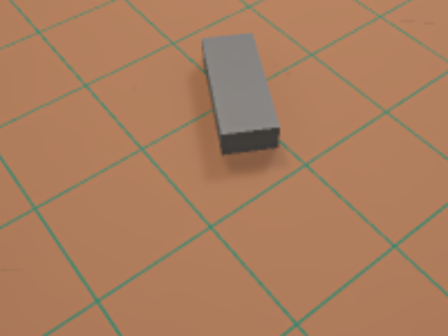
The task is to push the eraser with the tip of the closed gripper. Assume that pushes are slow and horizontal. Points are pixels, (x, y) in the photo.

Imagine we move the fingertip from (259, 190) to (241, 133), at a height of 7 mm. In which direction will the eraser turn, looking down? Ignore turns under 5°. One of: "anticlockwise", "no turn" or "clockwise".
no turn
